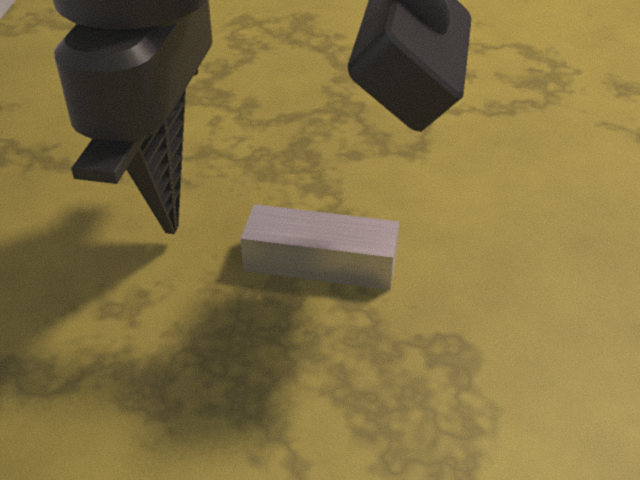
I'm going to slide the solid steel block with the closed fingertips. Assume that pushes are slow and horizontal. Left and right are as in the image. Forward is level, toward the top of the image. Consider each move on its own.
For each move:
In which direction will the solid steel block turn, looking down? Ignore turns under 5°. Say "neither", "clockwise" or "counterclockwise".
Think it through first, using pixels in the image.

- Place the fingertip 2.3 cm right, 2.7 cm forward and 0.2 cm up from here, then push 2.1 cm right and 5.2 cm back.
Center of mass: (320, 246)
Path: (224, 191) to (258, 260)
Looking along the push, its line passes 3.1 cm right of the center of mass.
Pushing on the right turns it counterclockwise.
Answer: counterclockwise

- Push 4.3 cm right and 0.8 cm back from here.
Center of mass: (320, 246)
Path: (172, 229) to (257, 240)
The line of the push goes through the center of mass.
That leaves almost no lever to turn it.
Answer: neither

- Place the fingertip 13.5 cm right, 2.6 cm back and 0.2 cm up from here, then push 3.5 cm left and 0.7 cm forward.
Center of mass: (320, 246)
Path: (454, 263) to (377, 253)
The line of the push goes through the center of mass.
That leaves almost no lever to turn it.
Answer: neither

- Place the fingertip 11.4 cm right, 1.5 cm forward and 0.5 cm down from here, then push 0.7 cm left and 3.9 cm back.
Center of mass: (320, 246)
Path: (401, 217) to (392, 270)
Looking along the push, its line passes 3.5 cm left of the center of mass.
Pushing on the left turns it clockwise.
Answer: clockwise

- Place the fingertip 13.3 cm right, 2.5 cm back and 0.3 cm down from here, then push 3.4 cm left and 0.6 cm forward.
Center of mass: (320, 246)
Path: (447, 268) to (373, 259)
The line of the push goes through the center of mass.
That leaves almost no lever to turn it.
Answer: neither
